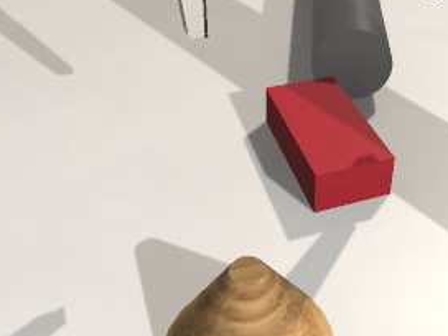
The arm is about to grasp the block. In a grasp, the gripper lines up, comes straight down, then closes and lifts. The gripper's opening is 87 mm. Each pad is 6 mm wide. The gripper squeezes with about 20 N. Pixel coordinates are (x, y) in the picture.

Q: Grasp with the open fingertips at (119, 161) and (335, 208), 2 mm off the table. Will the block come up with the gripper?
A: No
